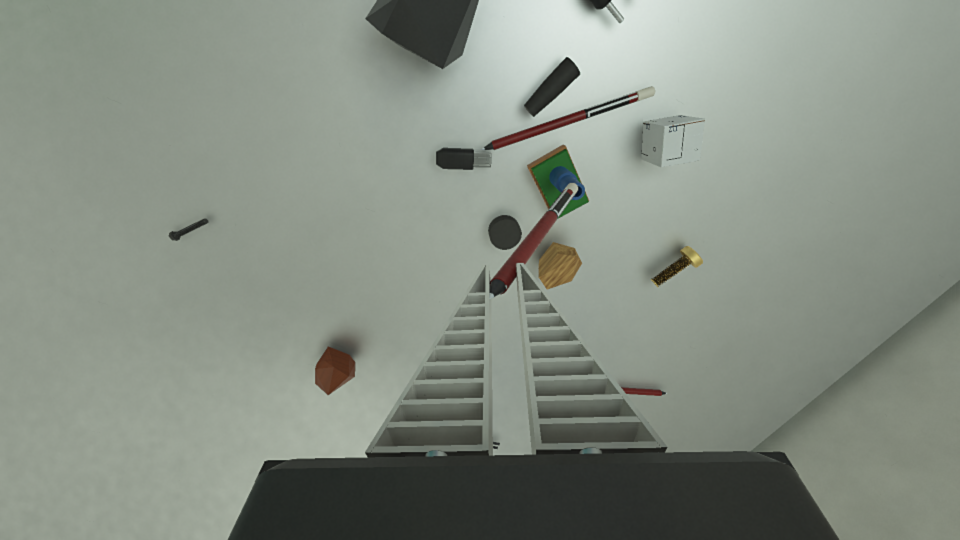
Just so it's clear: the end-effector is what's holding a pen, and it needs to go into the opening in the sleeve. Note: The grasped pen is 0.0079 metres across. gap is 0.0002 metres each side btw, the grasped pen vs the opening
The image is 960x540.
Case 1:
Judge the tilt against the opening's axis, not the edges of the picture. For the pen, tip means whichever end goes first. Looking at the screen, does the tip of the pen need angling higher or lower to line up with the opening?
Lower

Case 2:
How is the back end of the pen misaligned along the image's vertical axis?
Tilted down

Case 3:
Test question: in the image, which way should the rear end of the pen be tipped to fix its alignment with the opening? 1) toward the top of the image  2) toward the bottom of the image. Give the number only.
1

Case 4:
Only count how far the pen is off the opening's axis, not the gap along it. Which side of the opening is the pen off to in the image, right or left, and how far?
Left, 6.6 mm

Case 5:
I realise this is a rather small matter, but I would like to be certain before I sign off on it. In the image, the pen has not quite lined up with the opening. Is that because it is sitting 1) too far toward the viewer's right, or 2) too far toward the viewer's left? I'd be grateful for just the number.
2

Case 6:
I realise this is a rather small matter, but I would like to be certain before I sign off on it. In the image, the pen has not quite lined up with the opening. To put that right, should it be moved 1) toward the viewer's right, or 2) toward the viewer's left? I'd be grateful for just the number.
1

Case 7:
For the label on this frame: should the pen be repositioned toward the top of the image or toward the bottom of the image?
Bottom

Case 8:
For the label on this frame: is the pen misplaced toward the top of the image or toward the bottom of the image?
Top

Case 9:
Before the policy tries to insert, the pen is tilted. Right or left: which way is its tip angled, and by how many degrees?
Right, 29 degrees

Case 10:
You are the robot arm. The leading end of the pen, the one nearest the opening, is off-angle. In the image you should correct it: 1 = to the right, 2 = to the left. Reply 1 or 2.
2
